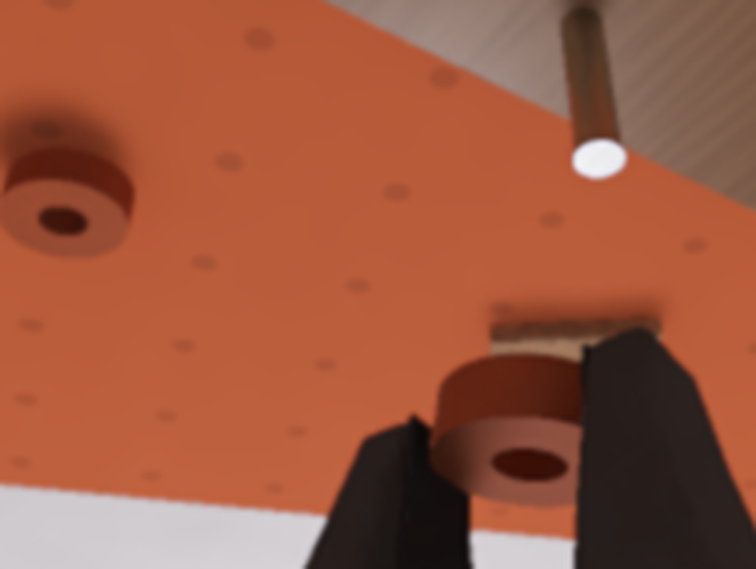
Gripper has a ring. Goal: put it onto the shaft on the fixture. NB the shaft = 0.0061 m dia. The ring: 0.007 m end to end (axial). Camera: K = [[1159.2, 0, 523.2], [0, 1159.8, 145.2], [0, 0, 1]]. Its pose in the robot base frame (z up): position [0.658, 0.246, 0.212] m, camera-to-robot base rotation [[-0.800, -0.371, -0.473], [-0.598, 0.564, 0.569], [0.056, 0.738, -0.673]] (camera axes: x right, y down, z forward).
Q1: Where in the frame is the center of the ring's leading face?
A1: (534, 401)
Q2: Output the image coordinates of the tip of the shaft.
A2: (599, 159)
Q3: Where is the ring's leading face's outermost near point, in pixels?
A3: (526, 350)
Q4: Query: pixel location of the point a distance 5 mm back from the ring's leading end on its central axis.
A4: (531, 446)
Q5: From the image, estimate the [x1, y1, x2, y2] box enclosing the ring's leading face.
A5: [438, 351, 632, 445]
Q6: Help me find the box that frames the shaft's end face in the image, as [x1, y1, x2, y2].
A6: [575, 142, 623, 175]
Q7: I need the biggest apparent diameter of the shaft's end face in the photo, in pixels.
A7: 49 px
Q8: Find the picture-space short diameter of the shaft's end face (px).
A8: 32 px
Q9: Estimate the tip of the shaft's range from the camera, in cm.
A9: 14.5 cm
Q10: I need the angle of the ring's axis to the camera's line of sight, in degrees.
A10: 62 deg
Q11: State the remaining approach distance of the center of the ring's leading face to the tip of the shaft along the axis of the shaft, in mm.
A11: 35.8 mm
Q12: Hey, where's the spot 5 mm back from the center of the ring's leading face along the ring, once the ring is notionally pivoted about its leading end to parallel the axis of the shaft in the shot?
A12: (538, 446)
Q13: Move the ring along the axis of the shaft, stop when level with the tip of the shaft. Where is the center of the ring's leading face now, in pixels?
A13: (516, 140)
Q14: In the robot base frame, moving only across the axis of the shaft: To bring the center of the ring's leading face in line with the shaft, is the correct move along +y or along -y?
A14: -y
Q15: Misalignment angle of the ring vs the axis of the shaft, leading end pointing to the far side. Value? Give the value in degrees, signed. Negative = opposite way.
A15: -1
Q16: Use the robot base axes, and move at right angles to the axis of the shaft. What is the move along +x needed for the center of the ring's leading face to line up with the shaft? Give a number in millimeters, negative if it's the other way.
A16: -10.7
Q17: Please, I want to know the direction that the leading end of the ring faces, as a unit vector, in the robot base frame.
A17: [-0.09, -0.11, -0.99]
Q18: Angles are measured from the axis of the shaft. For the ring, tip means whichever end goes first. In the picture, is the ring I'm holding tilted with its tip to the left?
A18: No
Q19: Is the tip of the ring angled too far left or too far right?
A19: Too far right
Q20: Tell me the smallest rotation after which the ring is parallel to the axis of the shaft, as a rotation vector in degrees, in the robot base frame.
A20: [6, -5, 0]
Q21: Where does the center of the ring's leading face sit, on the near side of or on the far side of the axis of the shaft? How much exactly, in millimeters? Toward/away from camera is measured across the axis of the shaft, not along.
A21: Near side, 4.9 mm
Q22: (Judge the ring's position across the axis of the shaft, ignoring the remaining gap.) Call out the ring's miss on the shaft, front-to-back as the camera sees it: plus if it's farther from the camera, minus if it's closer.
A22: -4.9 mm
